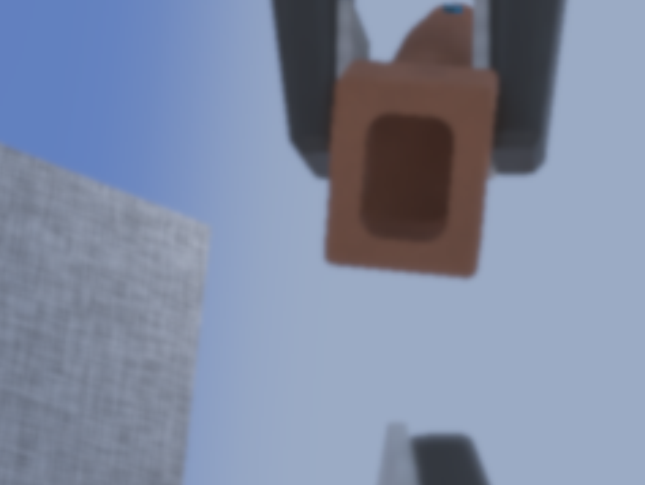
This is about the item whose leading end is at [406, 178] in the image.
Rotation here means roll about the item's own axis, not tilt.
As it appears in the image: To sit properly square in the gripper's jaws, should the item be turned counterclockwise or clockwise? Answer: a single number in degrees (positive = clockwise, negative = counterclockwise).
-7
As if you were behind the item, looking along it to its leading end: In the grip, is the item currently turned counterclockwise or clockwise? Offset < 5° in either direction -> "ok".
Counterclockwise
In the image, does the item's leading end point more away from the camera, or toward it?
Toward
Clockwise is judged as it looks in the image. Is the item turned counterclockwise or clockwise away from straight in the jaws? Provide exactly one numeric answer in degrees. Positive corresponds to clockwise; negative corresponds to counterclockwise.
7
